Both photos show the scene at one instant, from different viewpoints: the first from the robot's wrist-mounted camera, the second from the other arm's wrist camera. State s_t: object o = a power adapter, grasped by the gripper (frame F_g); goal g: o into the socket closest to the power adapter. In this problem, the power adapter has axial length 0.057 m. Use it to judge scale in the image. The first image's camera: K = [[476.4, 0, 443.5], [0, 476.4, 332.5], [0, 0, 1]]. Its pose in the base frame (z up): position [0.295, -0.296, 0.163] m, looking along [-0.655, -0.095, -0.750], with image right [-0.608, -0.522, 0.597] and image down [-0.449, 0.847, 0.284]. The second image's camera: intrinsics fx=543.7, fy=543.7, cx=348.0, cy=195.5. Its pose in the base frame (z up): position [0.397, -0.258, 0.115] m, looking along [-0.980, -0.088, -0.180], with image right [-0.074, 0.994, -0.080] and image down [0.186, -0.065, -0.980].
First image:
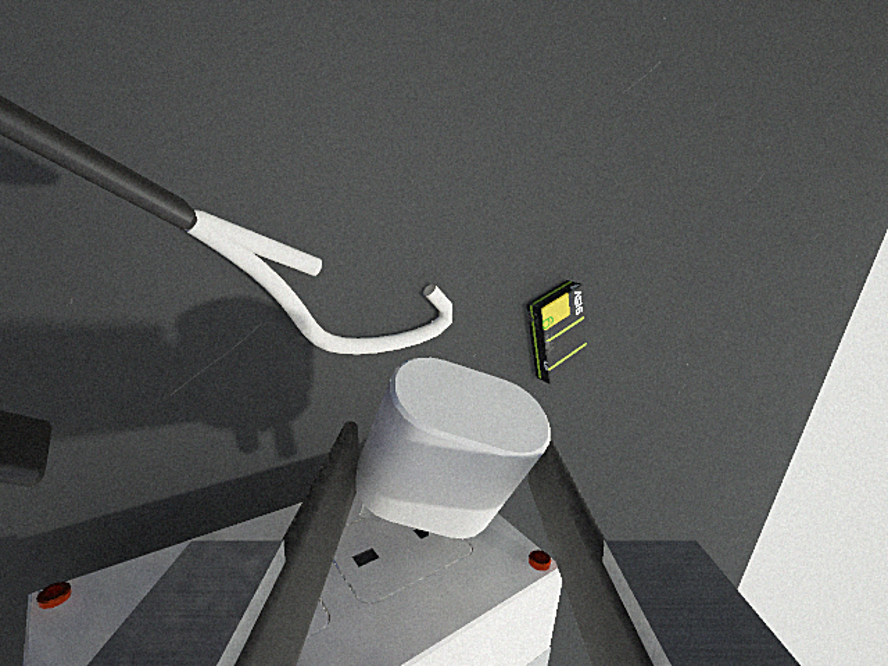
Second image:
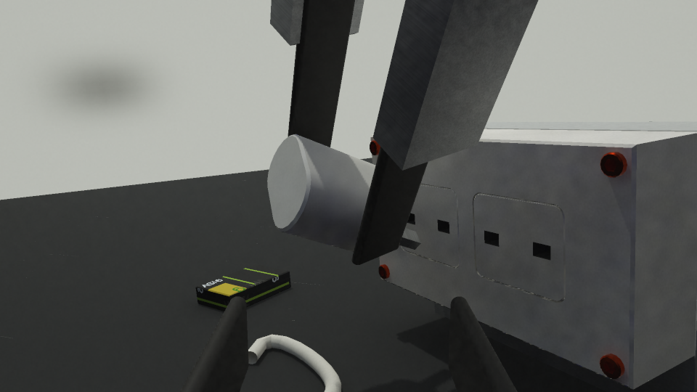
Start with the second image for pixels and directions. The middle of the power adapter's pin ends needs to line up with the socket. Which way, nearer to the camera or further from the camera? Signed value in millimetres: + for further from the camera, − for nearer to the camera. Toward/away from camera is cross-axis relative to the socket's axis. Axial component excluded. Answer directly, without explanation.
-0.7

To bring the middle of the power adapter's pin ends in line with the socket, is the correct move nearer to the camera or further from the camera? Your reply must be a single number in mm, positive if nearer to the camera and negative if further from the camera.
0.7

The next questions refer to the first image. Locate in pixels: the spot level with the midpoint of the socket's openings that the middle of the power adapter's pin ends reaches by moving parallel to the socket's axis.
(403,545)

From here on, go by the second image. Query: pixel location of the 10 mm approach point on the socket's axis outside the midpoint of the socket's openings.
(406,226)

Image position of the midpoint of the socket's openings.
(426,222)

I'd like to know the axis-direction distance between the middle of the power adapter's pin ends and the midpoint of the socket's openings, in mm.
8.1

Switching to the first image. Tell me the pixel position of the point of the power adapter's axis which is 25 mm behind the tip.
(430,478)

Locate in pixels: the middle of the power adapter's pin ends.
(404,523)

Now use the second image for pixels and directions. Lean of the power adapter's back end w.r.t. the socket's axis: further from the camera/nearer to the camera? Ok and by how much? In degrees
7 degrees nearer

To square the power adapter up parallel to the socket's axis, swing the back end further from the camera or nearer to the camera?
Further

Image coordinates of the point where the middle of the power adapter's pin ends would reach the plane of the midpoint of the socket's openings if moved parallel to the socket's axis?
(423,217)

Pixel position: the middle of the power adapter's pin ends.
(408,221)

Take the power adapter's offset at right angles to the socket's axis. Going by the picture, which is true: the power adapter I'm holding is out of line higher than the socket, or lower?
higher

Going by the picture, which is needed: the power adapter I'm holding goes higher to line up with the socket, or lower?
lower

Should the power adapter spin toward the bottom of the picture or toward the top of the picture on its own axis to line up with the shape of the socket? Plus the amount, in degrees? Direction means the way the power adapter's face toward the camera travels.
37 degrees up

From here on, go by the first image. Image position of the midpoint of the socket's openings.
(397,543)

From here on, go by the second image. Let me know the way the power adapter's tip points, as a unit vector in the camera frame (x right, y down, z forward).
[0.81, 0.28, 0.51]

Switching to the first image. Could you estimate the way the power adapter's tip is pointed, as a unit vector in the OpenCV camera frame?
[-0.33, 0.74, 0.59]

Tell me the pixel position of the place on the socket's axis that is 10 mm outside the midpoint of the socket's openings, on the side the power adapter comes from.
(398,516)
